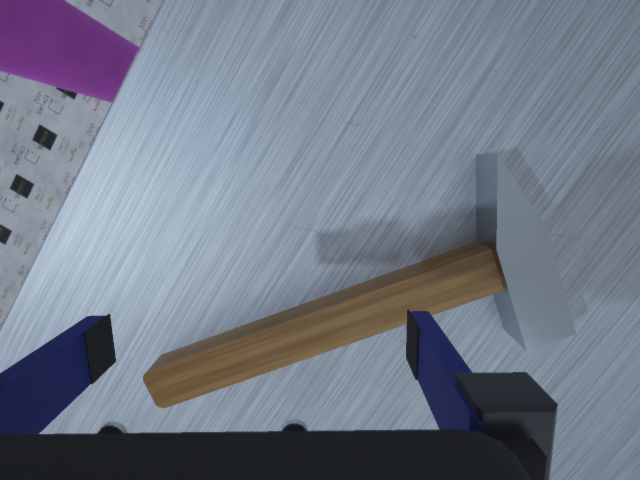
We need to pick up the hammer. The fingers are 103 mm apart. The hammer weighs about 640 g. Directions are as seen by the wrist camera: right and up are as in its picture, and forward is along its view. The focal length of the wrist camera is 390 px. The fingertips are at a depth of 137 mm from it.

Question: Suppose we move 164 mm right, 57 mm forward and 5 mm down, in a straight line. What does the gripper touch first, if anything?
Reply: Nothing

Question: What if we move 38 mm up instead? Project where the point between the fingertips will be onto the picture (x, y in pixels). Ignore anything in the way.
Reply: (259, 226)

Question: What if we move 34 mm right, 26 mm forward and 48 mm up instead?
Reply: (351, 206)
